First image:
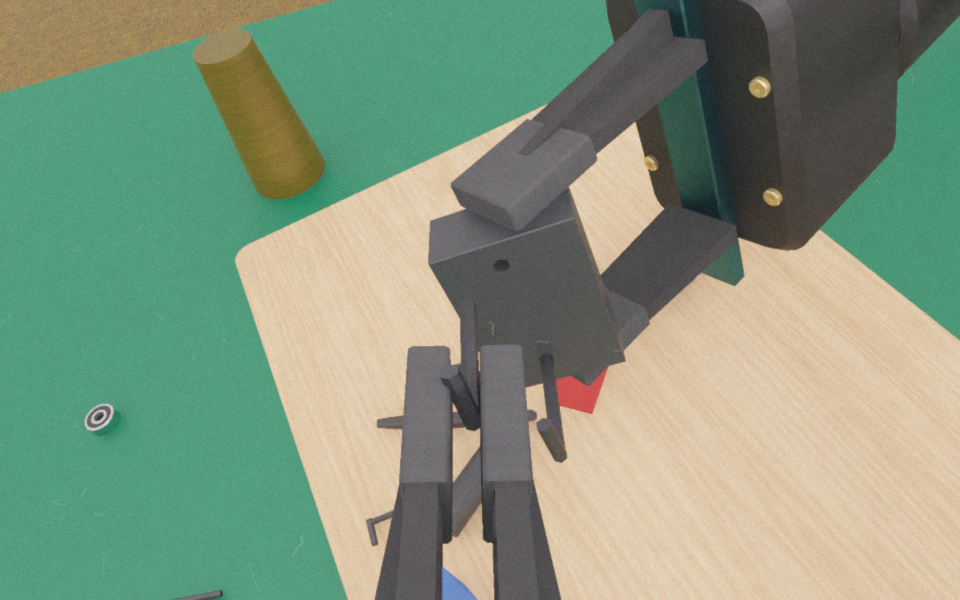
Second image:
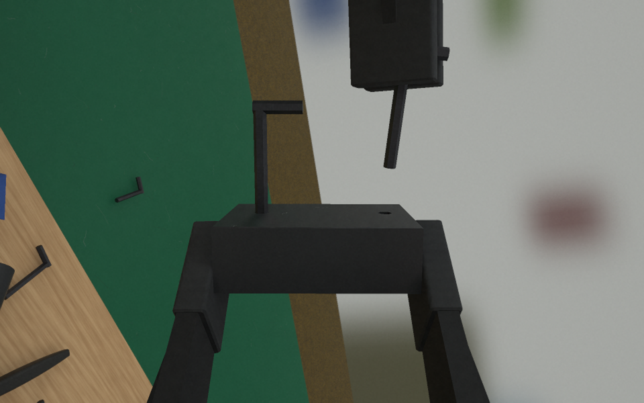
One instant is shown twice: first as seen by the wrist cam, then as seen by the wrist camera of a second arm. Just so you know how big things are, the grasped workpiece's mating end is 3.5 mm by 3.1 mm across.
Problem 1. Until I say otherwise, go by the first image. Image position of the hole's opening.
(501, 265)
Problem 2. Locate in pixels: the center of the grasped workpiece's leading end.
(468, 304)
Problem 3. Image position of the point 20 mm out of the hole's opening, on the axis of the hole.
(506, 330)
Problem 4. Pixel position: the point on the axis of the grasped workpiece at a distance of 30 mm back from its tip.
(471, 408)
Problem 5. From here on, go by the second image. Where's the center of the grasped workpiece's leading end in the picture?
(389, 168)
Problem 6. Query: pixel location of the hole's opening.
(384, 212)
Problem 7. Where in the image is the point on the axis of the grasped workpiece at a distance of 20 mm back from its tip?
(399, 95)
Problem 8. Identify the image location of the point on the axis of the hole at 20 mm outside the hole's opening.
(386, 138)
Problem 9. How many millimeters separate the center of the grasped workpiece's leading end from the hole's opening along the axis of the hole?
12 mm
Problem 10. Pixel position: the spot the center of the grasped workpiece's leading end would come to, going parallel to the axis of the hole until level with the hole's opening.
(388, 208)
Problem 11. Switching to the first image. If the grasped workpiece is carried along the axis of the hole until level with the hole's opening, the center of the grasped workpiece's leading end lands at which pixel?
(467, 268)
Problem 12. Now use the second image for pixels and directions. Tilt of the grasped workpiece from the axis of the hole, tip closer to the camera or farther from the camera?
farther
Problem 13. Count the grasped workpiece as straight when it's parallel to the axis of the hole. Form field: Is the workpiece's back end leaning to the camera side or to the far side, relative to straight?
The back end leans 2° to the camera side.
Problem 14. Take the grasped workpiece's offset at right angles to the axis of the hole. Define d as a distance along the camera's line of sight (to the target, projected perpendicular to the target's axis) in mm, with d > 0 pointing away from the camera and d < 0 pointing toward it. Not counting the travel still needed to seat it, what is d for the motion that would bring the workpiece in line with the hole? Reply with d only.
-8
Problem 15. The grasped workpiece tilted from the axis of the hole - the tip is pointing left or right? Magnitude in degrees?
left, 6°
